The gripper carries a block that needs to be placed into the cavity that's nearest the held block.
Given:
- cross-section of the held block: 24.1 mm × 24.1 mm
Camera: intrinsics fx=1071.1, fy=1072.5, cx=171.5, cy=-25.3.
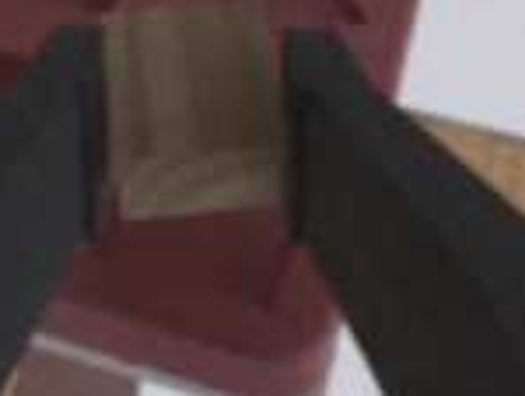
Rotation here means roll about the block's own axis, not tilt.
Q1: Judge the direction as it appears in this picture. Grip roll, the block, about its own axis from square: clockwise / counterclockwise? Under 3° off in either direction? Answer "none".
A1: Counterclockwise
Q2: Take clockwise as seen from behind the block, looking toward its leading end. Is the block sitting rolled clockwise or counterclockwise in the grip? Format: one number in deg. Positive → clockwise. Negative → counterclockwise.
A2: -7
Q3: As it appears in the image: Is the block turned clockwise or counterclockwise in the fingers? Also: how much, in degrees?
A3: 7° counterclockwise
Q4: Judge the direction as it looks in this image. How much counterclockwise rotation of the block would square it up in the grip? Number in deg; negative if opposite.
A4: -7
